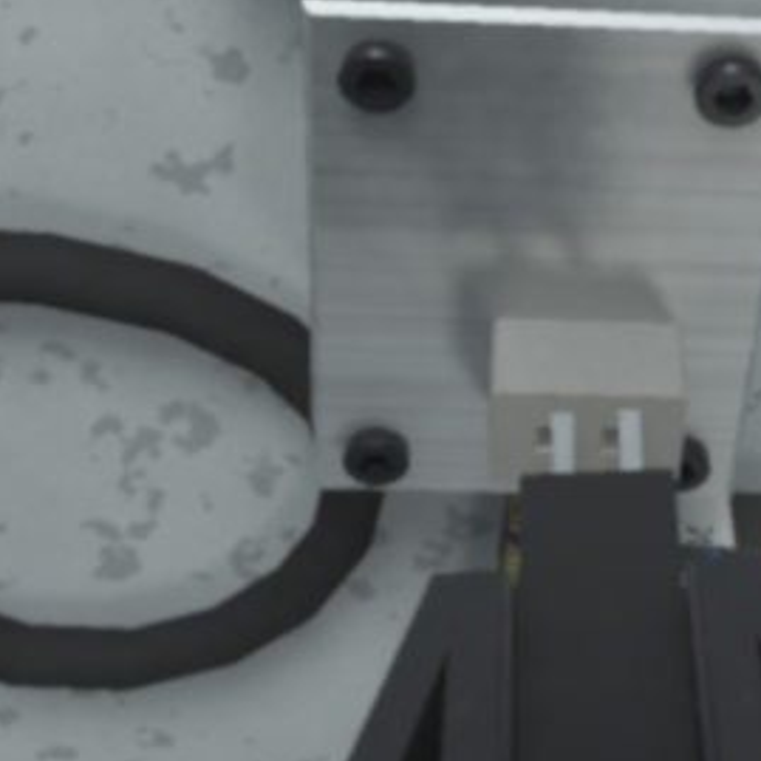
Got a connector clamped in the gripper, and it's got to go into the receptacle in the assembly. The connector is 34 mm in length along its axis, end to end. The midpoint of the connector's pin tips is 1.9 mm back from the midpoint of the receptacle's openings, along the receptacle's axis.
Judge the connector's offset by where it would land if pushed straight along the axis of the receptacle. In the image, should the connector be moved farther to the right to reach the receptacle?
No
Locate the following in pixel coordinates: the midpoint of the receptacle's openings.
(586, 440)
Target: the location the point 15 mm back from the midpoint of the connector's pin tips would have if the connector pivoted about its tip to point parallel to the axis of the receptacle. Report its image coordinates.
(602, 581)
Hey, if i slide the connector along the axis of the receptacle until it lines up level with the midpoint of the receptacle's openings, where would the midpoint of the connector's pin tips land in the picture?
(594, 399)
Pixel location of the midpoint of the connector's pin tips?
(595, 418)
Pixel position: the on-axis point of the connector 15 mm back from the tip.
(601, 588)
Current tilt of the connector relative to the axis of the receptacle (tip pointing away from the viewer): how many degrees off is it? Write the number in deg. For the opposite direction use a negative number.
-3
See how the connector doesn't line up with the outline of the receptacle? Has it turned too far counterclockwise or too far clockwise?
counterclockwise
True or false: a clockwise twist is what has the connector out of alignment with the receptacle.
False
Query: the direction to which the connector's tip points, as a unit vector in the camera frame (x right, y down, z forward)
[-0.03, -0.60, 0.80]
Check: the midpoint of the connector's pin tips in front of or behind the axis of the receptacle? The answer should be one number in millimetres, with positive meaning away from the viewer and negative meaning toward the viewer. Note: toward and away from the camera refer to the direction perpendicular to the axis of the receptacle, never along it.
-5
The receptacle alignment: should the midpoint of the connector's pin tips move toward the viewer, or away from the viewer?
away
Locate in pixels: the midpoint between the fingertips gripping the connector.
(602, 655)
